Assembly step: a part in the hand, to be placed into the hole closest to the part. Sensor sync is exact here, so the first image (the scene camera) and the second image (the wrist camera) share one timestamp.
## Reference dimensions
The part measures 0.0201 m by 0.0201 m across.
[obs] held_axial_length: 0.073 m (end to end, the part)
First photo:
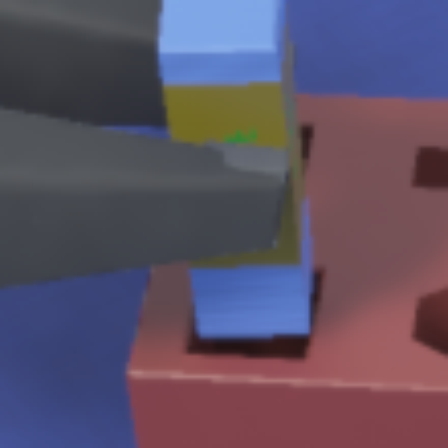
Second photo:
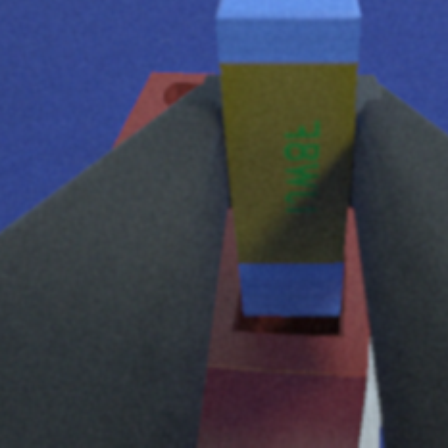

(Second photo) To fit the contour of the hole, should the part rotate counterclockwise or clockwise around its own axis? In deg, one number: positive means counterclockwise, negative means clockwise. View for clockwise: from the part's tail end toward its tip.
-5
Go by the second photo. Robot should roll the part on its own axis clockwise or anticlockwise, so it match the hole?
clockwise
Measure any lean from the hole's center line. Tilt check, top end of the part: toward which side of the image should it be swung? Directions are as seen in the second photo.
Left
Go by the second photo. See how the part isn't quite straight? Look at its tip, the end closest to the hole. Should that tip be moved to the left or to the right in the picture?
Right
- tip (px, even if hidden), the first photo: (256, 297)
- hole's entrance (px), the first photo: (254, 310)
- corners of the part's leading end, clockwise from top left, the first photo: (209, 261), (308, 259), (304, 333), (204, 335)
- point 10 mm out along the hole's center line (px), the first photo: (250, 272)
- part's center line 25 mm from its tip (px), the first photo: (245, 204)
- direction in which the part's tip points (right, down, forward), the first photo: [0.05, 0.64, 0.77]
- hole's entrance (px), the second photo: (292, 292)
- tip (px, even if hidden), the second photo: (291, 281)
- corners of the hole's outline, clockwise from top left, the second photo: (250, 253), (343, 257), (339, 334), (235, 328)
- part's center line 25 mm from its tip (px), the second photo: (290, 206)
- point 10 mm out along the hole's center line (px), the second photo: (290, 266)
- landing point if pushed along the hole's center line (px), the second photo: (292, 290)
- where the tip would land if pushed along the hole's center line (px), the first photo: (258, 310)
